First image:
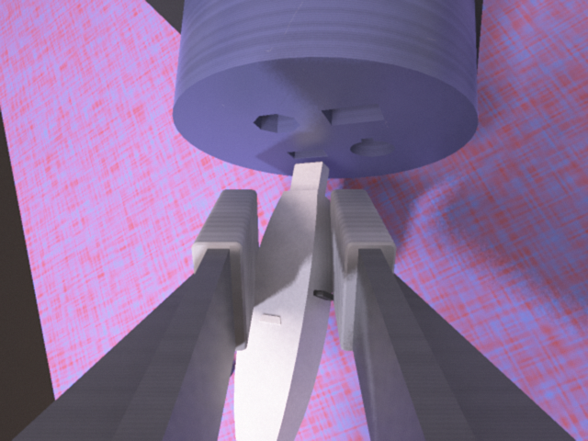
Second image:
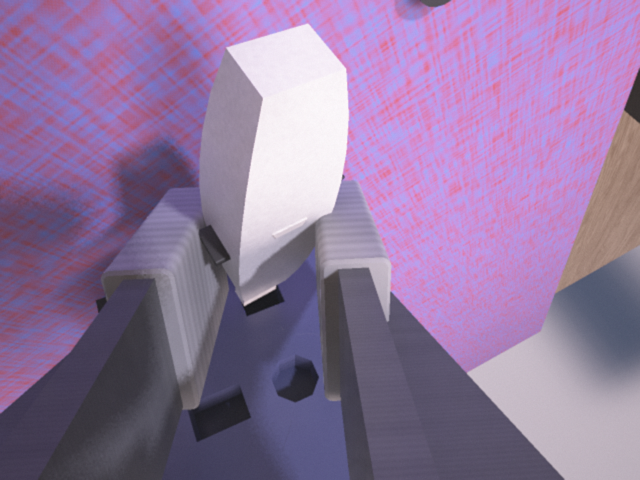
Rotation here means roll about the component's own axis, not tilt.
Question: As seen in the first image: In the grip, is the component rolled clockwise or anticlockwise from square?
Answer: Anticlockwise
